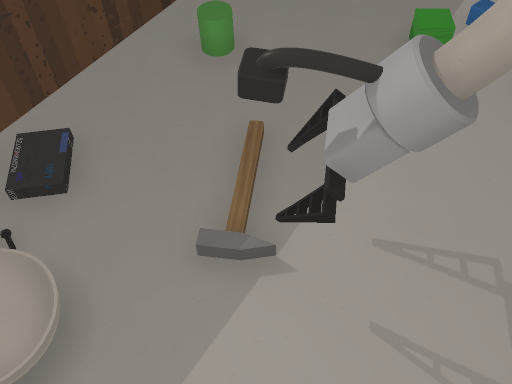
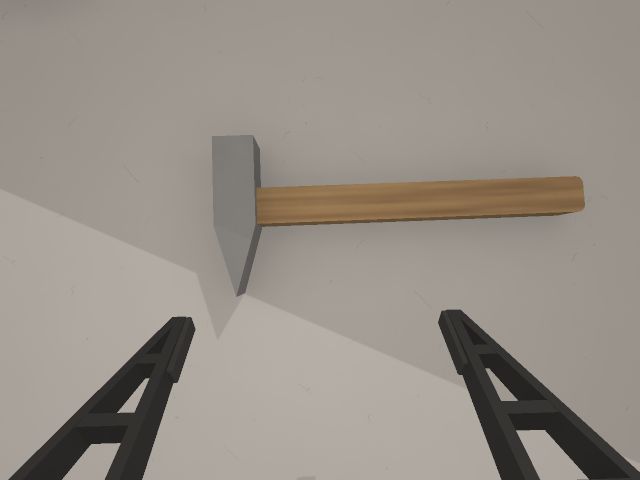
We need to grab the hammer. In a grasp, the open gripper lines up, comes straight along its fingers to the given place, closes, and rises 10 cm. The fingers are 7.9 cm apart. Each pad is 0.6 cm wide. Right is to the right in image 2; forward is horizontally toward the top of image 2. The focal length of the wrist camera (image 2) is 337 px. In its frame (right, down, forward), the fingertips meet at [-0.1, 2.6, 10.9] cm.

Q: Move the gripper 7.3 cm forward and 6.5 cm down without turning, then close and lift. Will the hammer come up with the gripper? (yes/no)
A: no

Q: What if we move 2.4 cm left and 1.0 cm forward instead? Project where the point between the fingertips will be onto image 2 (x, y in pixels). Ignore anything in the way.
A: [242, 288]

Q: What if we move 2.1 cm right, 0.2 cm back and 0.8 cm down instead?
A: [376, 321]

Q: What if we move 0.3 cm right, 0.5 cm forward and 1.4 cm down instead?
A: [324, 299]

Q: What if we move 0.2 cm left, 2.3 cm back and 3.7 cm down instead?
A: [311, 358]

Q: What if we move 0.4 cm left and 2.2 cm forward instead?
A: [306, 252]

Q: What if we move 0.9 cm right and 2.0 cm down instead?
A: [340, 310]

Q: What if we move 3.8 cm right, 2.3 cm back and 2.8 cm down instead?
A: [410, 365]
